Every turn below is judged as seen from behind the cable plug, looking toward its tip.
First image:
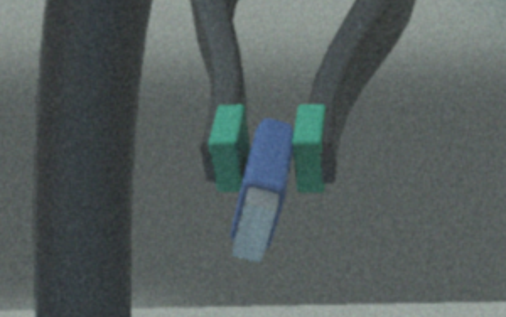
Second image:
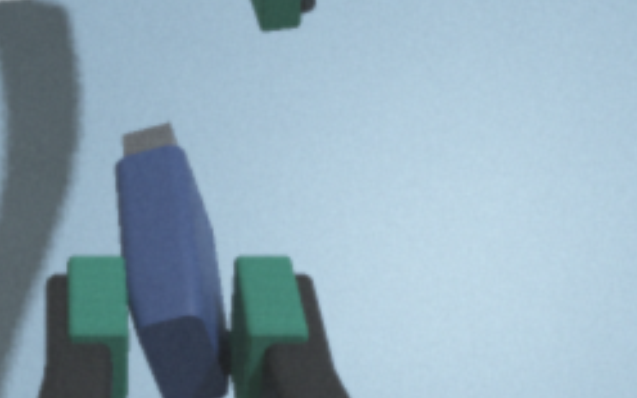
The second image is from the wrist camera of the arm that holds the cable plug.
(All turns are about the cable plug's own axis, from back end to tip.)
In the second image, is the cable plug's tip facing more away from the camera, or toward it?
Away
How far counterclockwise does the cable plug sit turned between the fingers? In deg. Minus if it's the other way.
18
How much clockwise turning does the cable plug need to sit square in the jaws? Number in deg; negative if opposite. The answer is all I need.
18
